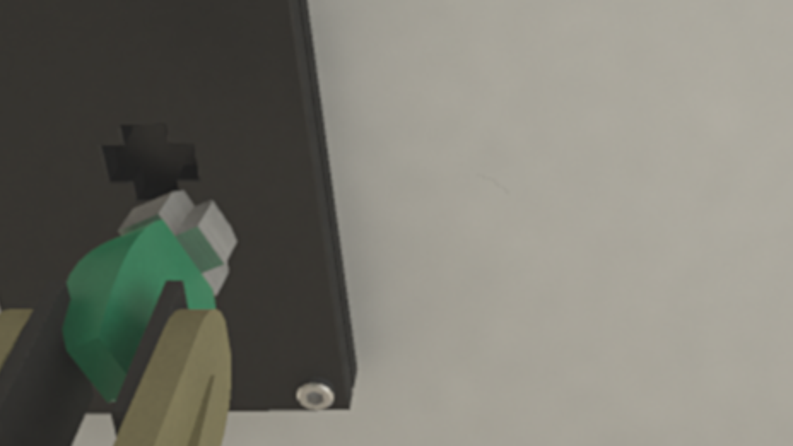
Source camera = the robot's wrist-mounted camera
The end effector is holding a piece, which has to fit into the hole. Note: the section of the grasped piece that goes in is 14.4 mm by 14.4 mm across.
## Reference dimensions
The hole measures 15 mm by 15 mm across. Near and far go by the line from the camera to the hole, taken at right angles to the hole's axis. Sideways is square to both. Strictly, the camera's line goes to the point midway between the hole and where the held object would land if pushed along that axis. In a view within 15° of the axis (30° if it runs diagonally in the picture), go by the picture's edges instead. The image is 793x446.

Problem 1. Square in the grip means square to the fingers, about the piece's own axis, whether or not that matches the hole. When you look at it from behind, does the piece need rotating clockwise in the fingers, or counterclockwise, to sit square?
clockwise

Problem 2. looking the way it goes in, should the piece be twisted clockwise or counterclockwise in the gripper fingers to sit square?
clockwise

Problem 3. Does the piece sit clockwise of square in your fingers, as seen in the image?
No

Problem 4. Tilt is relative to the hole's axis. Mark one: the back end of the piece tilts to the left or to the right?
left

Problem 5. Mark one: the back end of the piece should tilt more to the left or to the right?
right

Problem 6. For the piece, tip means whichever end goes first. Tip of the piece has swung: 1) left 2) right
2

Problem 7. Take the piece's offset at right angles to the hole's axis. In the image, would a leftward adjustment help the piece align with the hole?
Yes

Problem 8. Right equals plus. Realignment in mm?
-9 mm

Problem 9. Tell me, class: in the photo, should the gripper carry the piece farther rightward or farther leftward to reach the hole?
It should carry it farther leftward.

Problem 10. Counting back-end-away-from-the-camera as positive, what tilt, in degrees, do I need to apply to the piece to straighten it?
2 degrees

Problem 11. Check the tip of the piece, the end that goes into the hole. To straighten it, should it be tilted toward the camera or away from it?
Toward the camera

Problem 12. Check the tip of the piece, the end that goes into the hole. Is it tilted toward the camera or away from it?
Away from it

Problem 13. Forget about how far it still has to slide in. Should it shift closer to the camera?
No

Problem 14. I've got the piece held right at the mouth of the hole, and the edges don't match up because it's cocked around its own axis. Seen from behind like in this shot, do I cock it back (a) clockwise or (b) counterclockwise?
a

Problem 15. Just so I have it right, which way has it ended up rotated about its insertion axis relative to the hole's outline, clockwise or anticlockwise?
Anticlockwise

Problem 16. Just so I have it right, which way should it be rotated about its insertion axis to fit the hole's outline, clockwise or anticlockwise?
Clockwise
